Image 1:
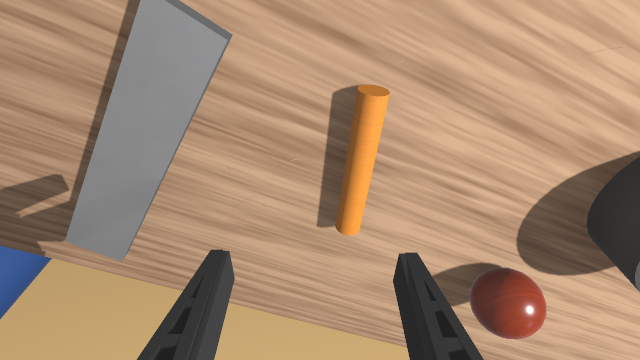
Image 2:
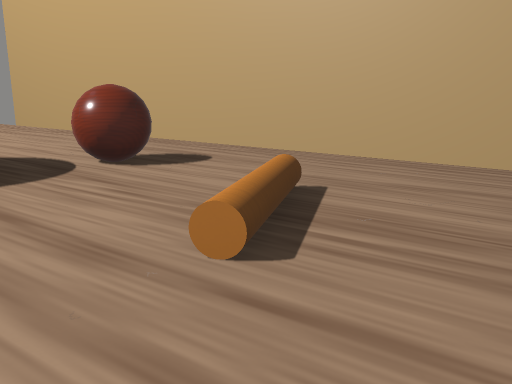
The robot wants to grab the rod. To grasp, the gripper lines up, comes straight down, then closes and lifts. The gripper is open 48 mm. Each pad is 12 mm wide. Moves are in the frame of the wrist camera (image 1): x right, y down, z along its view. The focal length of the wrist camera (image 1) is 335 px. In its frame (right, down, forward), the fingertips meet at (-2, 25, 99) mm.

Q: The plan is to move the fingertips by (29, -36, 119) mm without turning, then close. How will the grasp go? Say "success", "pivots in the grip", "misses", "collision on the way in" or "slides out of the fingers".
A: success

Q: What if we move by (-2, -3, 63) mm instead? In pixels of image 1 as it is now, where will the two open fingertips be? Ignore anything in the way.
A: (262, 226) and (361, 227)

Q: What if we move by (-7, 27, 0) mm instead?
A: (209, 357) and (372, 359)
